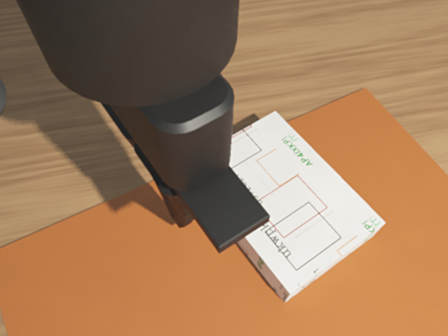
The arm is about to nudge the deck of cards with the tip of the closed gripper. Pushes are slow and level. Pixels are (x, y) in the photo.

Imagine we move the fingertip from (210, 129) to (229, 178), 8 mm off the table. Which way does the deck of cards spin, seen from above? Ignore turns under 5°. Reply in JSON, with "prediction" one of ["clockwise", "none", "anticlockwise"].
{"prediction": "anticlockwise"}
